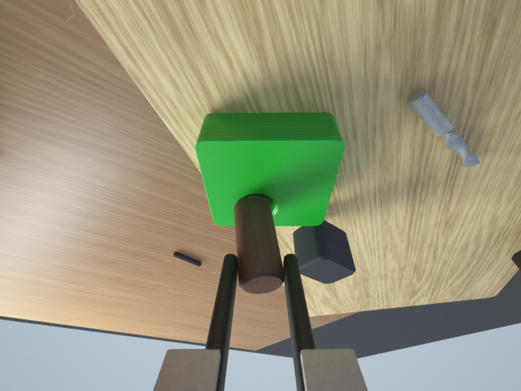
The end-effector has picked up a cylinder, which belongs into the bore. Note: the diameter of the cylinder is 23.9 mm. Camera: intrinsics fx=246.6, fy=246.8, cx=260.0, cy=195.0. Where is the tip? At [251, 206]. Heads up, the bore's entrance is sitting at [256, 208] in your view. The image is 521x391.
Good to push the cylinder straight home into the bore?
Not yet. Swing the cylinder's tail end 7.5° left, pivoting on its tip. Shift the cylinder 3 mm right and 4 mm to the far side. Then push it straight in.

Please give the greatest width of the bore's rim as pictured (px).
37

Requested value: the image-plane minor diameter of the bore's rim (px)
24

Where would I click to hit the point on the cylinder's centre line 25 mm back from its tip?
[256, 238]

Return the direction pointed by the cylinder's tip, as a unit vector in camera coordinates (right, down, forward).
[-0.12, -0.72, 0.69]

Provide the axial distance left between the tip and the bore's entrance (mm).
1

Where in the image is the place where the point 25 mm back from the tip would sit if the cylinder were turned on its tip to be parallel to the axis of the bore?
[250, 238]

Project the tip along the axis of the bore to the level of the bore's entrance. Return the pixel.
[252, 204]
